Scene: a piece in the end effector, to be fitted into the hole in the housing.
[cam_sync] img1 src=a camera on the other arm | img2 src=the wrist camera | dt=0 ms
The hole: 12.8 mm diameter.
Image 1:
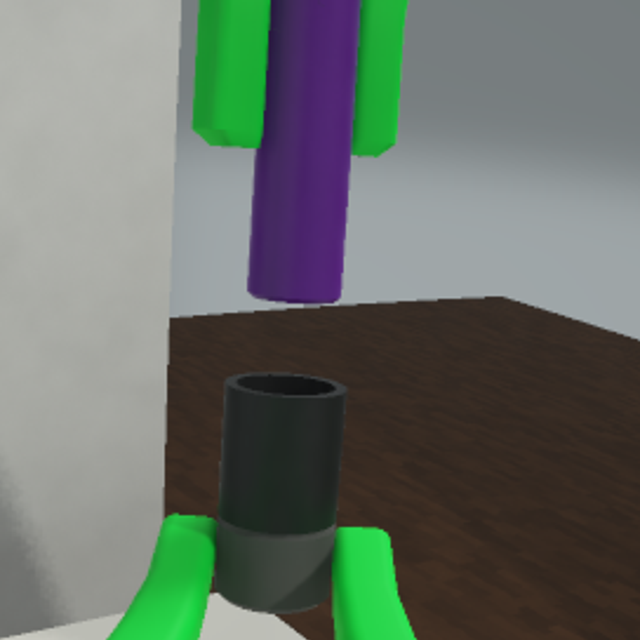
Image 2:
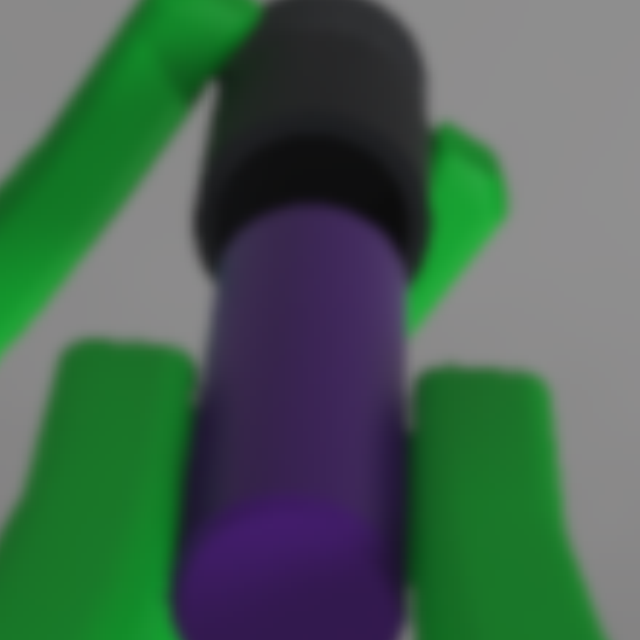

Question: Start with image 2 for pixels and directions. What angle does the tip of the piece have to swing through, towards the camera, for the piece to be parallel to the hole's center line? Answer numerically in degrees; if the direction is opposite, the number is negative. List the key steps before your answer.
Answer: If it were straight, the piece would be seen about 23° from end-on
It's seen about 23° from end-on
Its rear end leans 23 - 23 = 0°
So: 0
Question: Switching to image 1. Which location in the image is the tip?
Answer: [293, 298]
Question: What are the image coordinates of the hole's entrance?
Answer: [286, 384]
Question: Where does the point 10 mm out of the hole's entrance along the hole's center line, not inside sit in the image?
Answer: [291, 307]
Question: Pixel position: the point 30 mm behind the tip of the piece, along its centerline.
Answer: [308, 61]
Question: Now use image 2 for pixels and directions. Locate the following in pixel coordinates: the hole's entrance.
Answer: [312, 225]
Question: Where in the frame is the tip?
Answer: [311, 292]
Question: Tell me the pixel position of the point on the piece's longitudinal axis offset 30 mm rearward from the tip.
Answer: [294, 518]
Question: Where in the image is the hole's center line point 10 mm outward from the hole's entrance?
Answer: [307, 284]
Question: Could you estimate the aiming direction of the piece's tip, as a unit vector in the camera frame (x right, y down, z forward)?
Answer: [0.08, -0.41, 0.91]
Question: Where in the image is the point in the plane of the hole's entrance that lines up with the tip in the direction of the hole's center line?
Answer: [316, 225]
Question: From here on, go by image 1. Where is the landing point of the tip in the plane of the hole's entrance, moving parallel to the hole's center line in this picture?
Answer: [287, 384]
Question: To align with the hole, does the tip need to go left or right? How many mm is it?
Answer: left, 0.2 mm
